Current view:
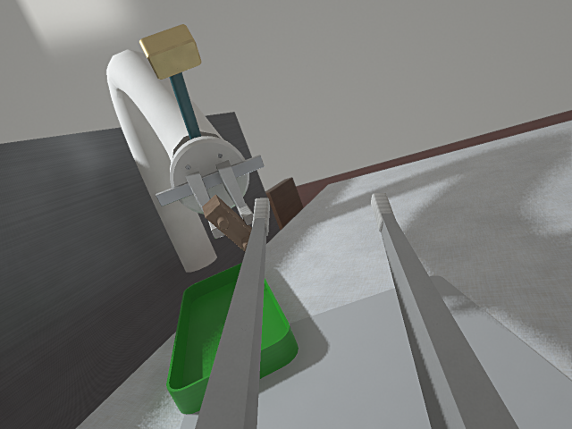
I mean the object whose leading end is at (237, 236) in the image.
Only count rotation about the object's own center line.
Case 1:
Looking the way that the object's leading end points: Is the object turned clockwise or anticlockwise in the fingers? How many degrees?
clockwise, 23°
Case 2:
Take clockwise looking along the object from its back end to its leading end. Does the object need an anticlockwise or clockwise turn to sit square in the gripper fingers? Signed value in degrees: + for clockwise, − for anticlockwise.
-23
